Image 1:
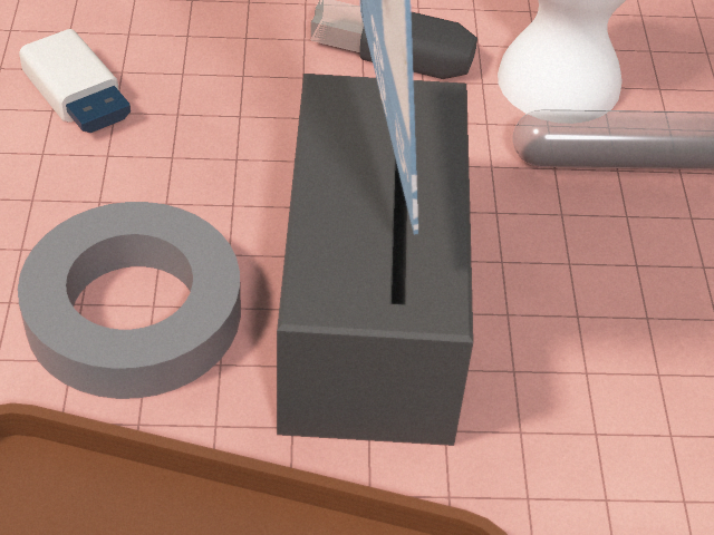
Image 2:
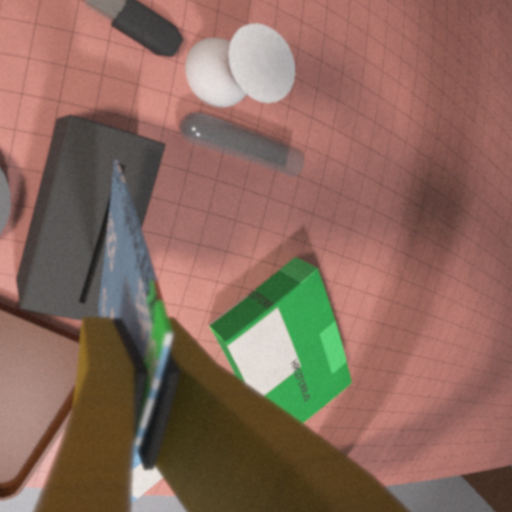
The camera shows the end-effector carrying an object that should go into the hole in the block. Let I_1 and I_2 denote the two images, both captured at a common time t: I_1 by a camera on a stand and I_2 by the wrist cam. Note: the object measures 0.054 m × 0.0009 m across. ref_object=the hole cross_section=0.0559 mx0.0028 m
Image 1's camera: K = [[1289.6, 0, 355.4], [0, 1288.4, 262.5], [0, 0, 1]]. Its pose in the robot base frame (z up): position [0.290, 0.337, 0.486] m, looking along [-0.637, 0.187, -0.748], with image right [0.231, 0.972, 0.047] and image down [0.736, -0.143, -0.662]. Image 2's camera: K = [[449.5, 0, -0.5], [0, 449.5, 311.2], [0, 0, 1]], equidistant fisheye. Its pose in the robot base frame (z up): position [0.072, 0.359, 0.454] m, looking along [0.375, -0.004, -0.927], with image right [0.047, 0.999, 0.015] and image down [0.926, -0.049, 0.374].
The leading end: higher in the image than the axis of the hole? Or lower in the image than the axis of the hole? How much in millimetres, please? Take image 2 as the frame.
Higher, 3.9 mm

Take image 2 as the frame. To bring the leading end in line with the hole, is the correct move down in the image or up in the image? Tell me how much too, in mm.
Down, 3.9 mm

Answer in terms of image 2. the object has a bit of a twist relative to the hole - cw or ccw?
ccw

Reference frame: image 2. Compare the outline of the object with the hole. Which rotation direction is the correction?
Clockwise

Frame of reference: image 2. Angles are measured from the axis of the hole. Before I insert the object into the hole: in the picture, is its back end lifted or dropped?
Dropped

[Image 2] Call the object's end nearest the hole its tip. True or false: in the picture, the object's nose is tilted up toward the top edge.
True

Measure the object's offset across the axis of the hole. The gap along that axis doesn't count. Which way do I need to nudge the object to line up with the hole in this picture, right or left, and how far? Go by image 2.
Right, 3.3 mm

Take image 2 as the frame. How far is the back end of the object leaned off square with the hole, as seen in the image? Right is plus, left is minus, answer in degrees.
-9°

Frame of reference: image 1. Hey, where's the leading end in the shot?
(388, 118)

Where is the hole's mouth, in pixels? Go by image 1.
(400, 201)

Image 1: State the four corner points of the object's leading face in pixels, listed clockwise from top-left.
(361, 18), (366, 17), (417, 227), (412, 228)

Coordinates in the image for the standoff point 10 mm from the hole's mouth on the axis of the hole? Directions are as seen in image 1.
(404, 168)

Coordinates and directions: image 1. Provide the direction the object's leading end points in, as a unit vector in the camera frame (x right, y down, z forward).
[0.06, 0.45, 0.89]

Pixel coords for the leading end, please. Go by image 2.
(107, 237)

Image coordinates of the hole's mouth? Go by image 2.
(102, 235)

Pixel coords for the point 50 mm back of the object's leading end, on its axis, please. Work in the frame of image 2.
(121, 329)

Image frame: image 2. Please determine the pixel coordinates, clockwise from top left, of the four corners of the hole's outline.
(119, 163), (125, 165), (85, 303), (78, 302)

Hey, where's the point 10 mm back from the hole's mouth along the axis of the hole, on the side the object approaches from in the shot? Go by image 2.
(109, 241)

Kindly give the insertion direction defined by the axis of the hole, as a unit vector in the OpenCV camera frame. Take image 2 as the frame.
[-0.02, -0.37, 0.93]

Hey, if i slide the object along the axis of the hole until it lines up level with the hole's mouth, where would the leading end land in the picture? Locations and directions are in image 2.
(94, 225)

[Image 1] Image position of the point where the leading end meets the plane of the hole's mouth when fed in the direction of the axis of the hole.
(381, 190)
